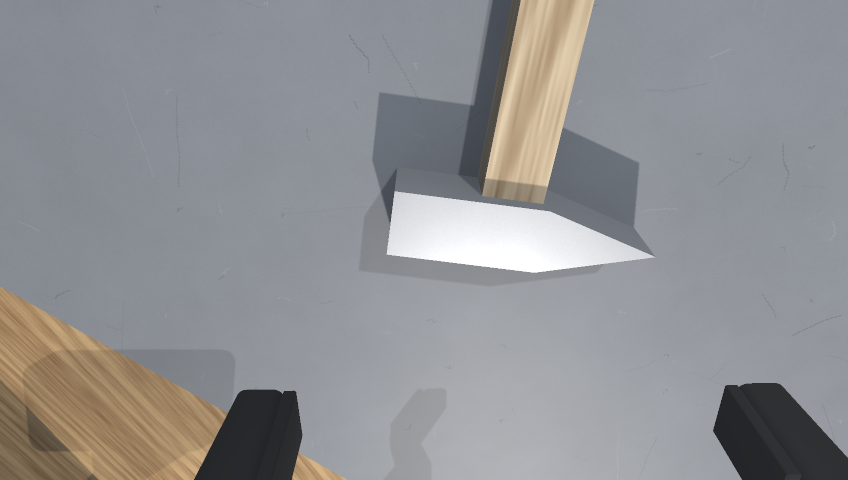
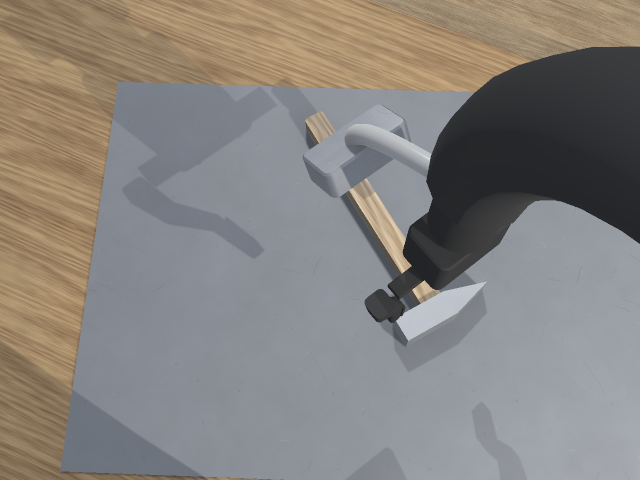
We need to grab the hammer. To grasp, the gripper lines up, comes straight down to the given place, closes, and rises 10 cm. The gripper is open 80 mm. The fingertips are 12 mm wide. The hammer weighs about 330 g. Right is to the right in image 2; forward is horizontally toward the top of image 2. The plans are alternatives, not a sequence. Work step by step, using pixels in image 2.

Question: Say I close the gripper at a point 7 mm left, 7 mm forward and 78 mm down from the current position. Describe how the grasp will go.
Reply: Open fingertips: (381, 327) and (451, 272)
Their height above the table: 31 mm
Way in: clear.
Between the pads: nothing. They close 9 mm short of it.
Answer: The fingers miss it, and close on air.

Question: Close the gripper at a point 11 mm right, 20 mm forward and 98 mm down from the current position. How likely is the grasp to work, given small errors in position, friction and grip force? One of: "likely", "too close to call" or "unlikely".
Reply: Open fingertips: (399, 319) and (467, 266)
Their height above the table: 12 mm
Way in: a finger hits the hammer at (404, 320).
Answer: unlikely

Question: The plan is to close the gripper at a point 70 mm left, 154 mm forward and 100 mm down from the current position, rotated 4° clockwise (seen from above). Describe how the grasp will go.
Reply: Open fingertips: (306, 180) and (375, 138)
Their height above the table: 10 mm
Way in: clear.
The fingers overlap it by 7 mm from their tips.
Width at the pads: 21 mm
Once gripped, the pads press on it about 5° from head-on.
Weight: about 330 g
Center of mass: (425, 298), 158 mm horizontally from the middle of where it's gripped
That's more twist than the pads can resist.
Answer: It swings in the fingers, since they grip too far from its center of mass.

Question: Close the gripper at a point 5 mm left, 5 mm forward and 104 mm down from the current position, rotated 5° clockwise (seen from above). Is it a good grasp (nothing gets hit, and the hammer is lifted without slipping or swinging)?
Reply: Open fingertips: (379, 333) and (452, 286)
Their height above the table: 6 mm
Way in: clear.
The fingers overlap it by 17 mm from their tips.
Width at the pads: 50 mm
Once gripped, the pads press on it about 5° from head-on.
Weight: about 330 g
Center of mass: (425, 298), 9 mm horizontally from the middle of where it's gripped
The pads can hold that.
Answer: Yes

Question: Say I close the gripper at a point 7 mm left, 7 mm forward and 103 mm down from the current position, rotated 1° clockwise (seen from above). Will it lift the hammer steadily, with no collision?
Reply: Open fingertips: (378, 333) and (447, 281)
Their height above the table: 7 mm
Way in: clear.
The fingers overlap it by 16 mm from their tips.
Width at the pads: 50 mm
Once gripped, the pads press on it about 5° from head-on.
Weight: about 330 g
Center of mass: (425, 298), 13 mm horizontally from the middle of where it's gripped
The pads can hold that.
Answer: Yes

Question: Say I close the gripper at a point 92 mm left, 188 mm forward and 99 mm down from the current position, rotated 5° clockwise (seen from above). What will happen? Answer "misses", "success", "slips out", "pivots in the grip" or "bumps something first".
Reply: Open fingertips: (284, 147) and (353, 108)
Their height above the table: 10 mm
Way in: clear.
The fingers overlap it by 7 mm from their tips.
Width at the pads: 20 mm
Once gripped, the pads press on it head-on.
Weight: about 330 g
Center of mass: (425, 298), 198 mm horizontally from the middle of where it's gripped
That's more twist than the pads can resist.
Answer: pivots in the grip
